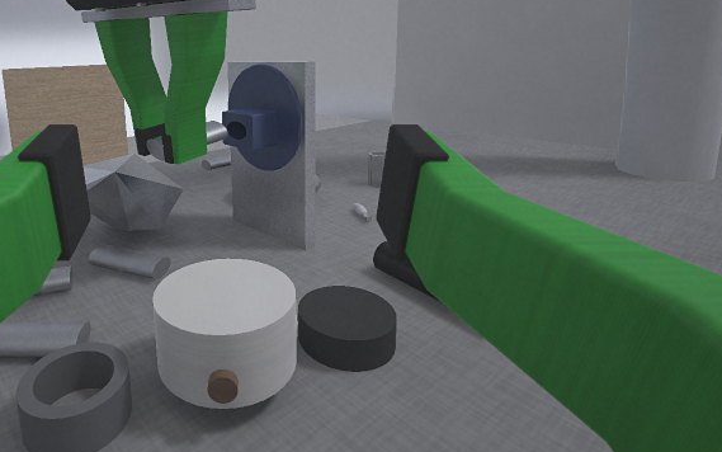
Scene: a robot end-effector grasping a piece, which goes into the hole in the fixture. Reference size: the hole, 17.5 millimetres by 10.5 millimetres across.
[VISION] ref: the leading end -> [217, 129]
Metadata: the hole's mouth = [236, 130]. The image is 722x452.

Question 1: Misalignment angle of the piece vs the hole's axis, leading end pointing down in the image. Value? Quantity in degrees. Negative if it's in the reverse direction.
-6
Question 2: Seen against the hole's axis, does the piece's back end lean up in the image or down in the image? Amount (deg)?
6 degrees down
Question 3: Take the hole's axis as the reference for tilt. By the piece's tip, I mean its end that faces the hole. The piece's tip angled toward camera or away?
away
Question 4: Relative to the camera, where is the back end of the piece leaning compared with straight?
Toward the camera
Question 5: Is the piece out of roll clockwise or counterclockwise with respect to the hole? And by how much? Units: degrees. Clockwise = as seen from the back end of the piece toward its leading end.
15 degrees clockwise
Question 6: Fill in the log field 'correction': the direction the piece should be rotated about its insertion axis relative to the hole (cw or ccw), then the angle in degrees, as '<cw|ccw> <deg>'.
ccw 15
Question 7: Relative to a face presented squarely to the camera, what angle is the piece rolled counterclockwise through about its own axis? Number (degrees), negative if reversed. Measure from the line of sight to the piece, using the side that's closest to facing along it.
-32
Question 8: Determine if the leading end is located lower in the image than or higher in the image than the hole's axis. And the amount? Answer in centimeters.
0.2 cm higher
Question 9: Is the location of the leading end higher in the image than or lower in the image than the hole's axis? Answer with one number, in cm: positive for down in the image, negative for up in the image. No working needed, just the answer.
-0.2
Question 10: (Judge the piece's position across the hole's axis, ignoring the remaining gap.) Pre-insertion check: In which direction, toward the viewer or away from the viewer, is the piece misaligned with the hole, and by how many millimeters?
Away from the viewer, 4 mm
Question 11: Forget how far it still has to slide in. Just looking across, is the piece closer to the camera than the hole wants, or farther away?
farther away
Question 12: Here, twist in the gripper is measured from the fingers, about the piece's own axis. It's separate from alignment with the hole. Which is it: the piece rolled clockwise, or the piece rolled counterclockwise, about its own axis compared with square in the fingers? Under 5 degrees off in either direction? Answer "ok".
Clockwise
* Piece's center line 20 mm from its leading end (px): [190, 138]
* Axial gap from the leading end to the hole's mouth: 1.0 cm
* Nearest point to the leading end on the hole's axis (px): [222, 132]
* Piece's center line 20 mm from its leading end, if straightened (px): [187, 134]
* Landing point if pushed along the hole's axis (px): [231, 127]
